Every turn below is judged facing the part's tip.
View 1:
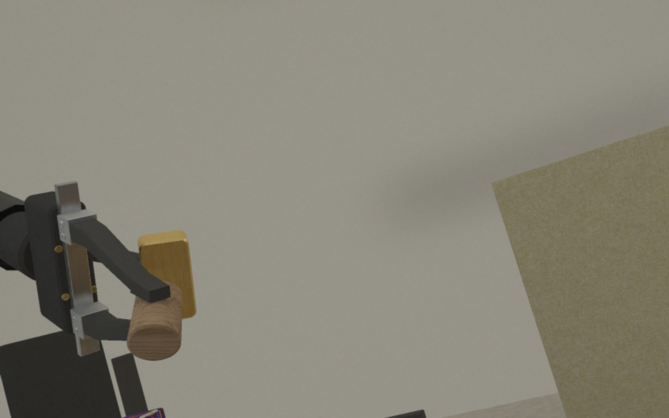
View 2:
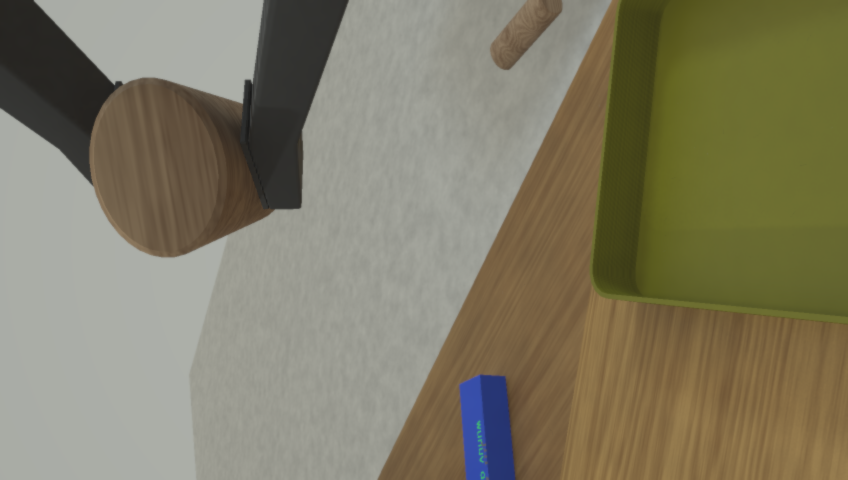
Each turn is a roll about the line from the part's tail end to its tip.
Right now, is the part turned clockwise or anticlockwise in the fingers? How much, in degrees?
7° clockwise
